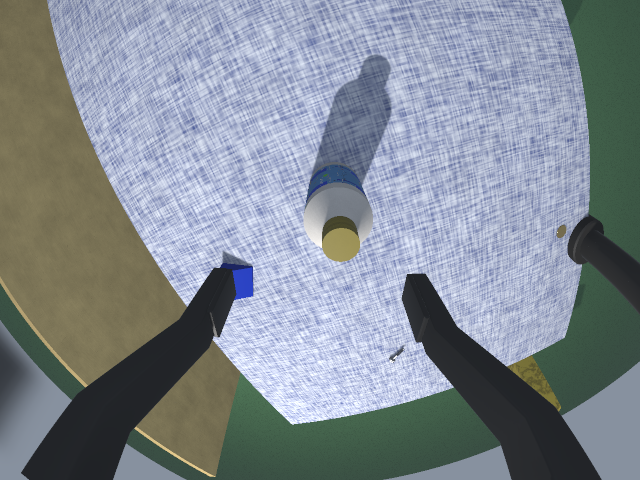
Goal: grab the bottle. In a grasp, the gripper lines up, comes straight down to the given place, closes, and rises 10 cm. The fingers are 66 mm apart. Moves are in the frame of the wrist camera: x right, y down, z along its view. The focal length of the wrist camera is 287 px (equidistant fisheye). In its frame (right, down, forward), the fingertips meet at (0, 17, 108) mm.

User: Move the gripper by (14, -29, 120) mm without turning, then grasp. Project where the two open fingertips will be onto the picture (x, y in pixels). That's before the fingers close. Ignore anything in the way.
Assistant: (296, 223) and (378, 226)

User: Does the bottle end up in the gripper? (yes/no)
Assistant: yes

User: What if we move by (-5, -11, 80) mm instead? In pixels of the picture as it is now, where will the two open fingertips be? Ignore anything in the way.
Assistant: (262, 247) and (362, 250)

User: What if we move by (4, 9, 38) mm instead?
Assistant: (264, 288) and (390, 291)
